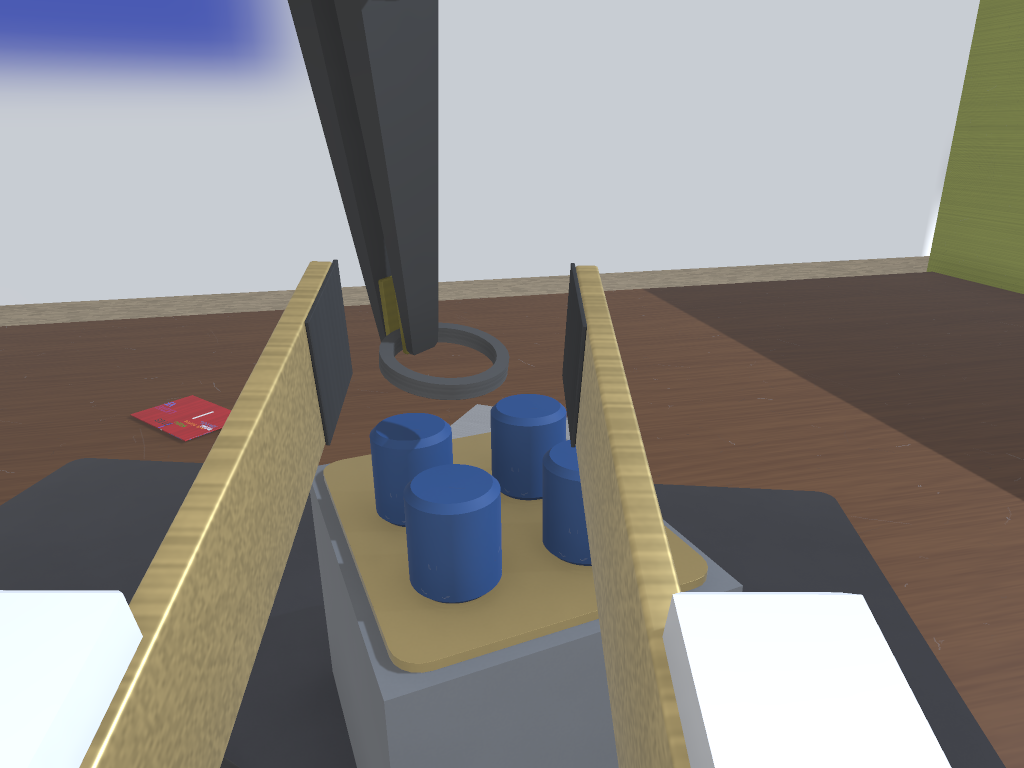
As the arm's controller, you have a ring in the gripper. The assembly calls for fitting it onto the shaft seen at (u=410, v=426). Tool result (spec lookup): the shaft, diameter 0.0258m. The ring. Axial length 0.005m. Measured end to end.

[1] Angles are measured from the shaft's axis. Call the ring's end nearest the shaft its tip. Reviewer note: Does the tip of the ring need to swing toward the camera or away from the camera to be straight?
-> The tip needs to swing 11.1° toward the camera.
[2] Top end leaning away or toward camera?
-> toward
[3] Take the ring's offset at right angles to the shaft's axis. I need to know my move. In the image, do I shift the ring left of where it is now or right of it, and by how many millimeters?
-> Left of it, 11.1 mm
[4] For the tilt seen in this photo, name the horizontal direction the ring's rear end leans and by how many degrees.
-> Right, 5.7°
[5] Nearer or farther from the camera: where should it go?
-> farther
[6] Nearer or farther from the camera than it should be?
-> nearer
